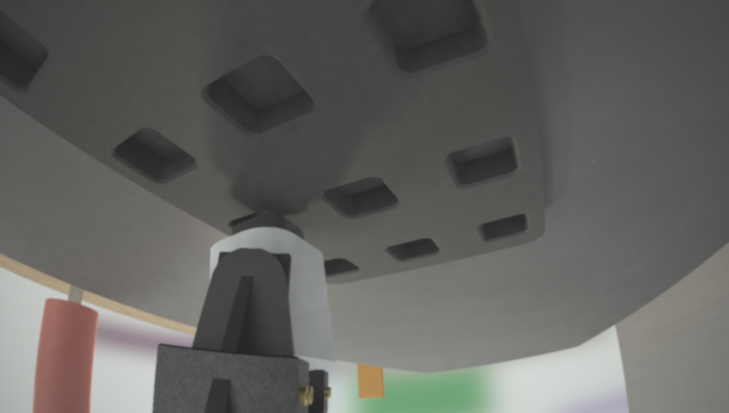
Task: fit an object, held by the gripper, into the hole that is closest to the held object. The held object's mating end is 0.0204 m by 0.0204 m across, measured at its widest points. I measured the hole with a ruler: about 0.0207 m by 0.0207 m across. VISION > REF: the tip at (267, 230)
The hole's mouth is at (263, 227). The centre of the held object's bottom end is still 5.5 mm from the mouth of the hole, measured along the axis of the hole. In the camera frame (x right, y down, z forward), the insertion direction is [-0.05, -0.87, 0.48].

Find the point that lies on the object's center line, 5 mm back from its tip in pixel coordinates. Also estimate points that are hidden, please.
(267, 242)
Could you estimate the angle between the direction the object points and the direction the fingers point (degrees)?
9°
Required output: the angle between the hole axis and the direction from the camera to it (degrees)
65°
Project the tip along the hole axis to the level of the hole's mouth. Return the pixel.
(268, 216)
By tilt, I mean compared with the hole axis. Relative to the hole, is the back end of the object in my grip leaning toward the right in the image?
Yes
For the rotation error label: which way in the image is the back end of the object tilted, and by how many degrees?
Right, 5°
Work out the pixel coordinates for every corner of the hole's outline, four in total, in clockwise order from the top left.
(226, 223), (267, 210), (301, 232), (260, 242)
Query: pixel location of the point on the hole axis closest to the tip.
(262, 241)
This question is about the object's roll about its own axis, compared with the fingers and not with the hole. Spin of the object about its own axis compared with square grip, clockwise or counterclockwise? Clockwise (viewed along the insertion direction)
Counterclockwise
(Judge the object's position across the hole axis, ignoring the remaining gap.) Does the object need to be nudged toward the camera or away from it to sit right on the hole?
Away from it
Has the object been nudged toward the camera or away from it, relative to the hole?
Toward it
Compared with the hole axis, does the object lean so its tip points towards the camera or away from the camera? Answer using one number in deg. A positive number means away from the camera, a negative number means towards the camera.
4
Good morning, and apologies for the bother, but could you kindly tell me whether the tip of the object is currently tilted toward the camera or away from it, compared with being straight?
Away
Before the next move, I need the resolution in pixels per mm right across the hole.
2.6
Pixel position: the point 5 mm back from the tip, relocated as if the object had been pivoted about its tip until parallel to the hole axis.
(266, 243)
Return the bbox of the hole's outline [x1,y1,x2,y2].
[226, 210, 301, 242]
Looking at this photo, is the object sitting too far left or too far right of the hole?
It's sitting too far right.
